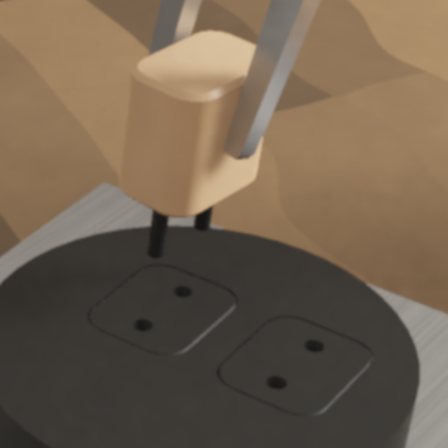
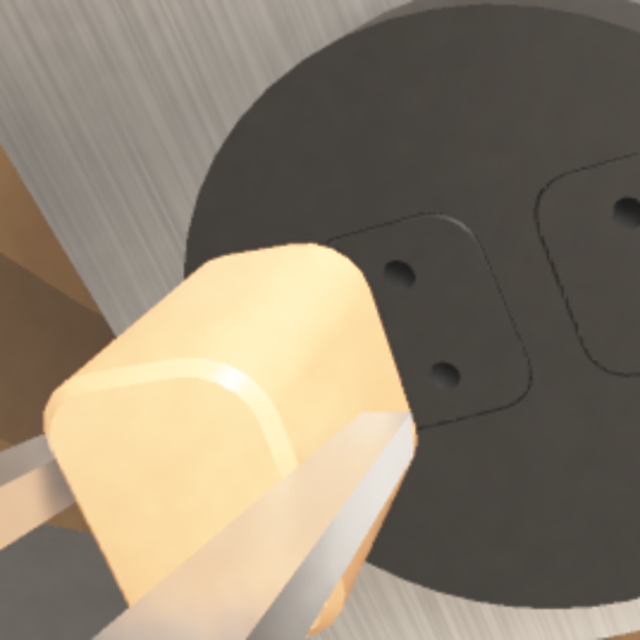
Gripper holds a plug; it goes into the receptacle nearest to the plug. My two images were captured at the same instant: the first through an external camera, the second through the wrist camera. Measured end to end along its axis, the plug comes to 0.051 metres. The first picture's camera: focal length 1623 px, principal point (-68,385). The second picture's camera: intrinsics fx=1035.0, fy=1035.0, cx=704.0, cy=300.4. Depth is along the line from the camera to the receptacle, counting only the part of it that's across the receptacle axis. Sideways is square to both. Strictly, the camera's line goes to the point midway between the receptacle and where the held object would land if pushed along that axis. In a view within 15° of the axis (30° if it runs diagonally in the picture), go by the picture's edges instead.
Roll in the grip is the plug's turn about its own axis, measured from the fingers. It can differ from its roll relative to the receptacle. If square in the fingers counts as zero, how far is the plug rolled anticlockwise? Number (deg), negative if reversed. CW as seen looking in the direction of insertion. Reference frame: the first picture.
10

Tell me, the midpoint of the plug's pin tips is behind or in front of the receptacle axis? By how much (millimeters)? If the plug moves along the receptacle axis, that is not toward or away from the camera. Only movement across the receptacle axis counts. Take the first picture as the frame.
behind, 11 mm

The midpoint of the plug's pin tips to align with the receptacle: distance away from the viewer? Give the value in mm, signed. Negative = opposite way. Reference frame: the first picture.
-11

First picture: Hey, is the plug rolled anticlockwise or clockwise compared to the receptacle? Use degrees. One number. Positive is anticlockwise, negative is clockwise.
-7

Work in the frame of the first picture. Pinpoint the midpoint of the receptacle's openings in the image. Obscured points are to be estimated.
(162,308)

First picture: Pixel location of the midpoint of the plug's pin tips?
(178,241)

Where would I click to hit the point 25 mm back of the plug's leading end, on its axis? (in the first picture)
(190,156)

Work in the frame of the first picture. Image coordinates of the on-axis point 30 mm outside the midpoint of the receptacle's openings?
(172,208)

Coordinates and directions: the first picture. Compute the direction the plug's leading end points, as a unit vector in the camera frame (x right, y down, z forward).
[-0.03, 0.79, 0.62]

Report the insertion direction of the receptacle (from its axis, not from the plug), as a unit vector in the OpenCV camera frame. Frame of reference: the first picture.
[0.01, 0.79, 0.61]

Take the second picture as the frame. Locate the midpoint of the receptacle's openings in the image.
(422,326)

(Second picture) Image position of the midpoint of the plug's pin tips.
(349,314)

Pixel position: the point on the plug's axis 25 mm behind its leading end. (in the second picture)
(287,397)

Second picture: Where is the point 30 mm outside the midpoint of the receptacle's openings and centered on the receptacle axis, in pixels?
(363,426)

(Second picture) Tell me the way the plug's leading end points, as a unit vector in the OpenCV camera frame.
[0.00, -0.40, 0.91]

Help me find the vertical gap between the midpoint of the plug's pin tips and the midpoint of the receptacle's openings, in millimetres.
14 mm

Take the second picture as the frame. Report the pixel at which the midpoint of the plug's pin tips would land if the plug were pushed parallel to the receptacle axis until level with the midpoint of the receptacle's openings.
(378,275)

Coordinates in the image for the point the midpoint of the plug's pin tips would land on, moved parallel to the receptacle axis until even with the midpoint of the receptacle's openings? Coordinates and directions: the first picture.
(174,285)

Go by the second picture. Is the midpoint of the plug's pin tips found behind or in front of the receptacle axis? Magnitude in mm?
in front, 4 mm

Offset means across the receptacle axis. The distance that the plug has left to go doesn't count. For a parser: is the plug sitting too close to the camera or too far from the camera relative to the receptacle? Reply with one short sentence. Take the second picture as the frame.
It is too close to the camera.

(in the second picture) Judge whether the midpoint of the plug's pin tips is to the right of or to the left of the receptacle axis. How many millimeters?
left, 10 mm

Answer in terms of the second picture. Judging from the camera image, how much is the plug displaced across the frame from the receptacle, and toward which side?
10 mm toward the left
